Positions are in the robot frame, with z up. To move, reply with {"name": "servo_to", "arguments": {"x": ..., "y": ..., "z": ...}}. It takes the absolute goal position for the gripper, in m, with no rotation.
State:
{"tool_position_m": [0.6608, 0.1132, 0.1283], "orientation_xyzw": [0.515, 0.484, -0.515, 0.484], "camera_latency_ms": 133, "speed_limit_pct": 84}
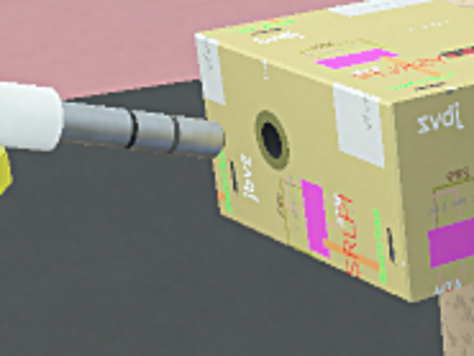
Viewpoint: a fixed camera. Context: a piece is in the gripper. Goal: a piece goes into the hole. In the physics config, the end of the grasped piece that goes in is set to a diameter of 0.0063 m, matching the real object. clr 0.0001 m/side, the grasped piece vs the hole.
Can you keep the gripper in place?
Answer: {"name": "servo_to", "arguments": {"x": 0.6608, "y": 0.1132, "z": 0.1283}}
